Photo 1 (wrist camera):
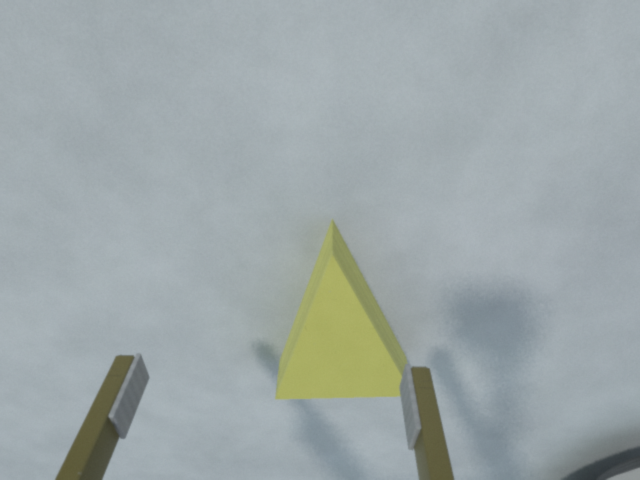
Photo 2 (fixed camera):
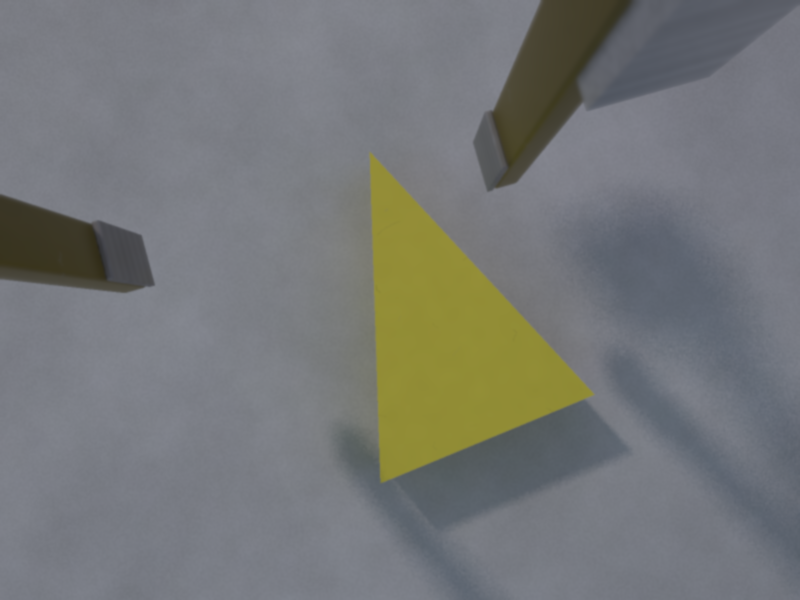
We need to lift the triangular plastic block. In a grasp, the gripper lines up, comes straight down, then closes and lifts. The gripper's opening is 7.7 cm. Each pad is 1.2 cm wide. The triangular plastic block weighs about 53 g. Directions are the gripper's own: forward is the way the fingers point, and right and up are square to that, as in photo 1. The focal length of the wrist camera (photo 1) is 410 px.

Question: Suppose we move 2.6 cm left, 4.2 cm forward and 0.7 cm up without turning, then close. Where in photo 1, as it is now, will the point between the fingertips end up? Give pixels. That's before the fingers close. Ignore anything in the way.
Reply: (215, 259)

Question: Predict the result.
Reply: A finger hits the triangular plastic block on the way in.

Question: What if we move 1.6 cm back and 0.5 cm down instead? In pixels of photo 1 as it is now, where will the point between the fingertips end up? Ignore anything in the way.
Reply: (268, 429)

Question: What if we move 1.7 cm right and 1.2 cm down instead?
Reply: (330, 394)
